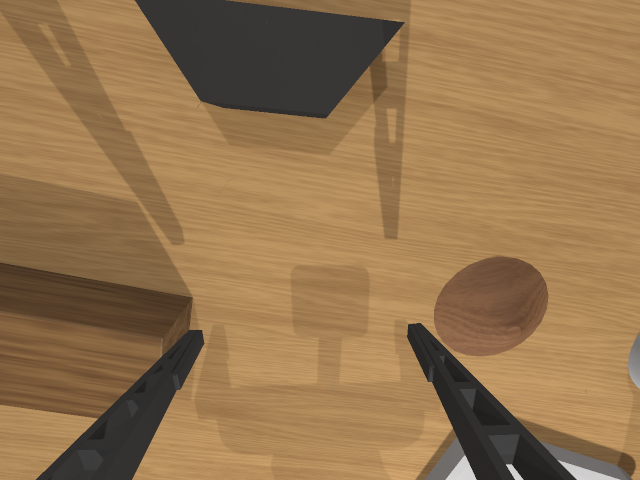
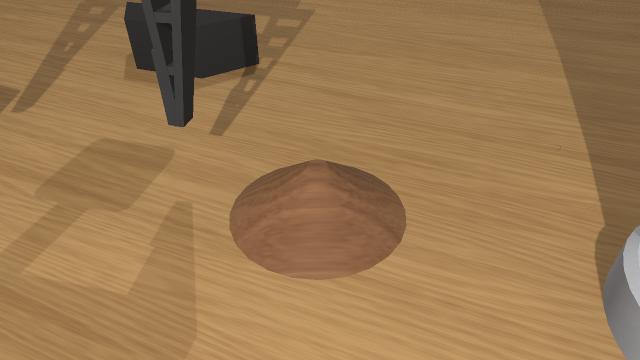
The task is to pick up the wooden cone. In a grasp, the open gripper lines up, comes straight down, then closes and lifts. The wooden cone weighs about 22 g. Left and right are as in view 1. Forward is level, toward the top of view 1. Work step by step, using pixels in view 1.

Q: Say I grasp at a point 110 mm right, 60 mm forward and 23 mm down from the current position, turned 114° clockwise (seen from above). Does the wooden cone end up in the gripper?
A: Open fingertips: (457, 291) and (571, 112)
Their height above the table: 8 mm
Way in: clear.
Between the pads: nothing. They close 2 mm short of it.
Answer: No
